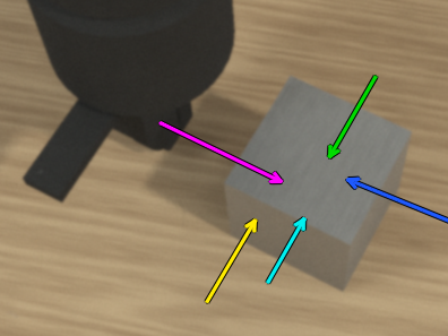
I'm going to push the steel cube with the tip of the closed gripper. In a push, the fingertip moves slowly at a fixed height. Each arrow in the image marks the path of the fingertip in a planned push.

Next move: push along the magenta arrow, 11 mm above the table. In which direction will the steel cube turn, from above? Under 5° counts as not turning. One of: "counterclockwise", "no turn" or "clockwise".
no turn
